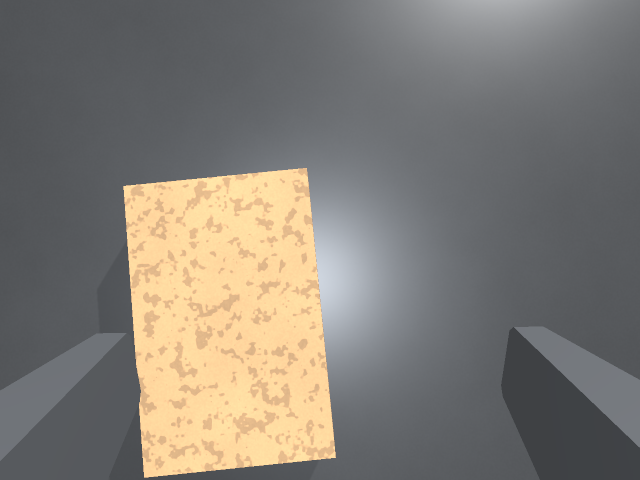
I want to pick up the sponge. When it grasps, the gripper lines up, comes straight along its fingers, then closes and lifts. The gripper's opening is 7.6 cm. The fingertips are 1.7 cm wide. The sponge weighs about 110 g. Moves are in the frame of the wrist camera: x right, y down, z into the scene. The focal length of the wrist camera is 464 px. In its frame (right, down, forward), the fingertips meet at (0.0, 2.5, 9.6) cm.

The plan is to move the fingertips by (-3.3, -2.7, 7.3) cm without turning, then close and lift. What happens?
It's held firmly, and lifts cleanly.
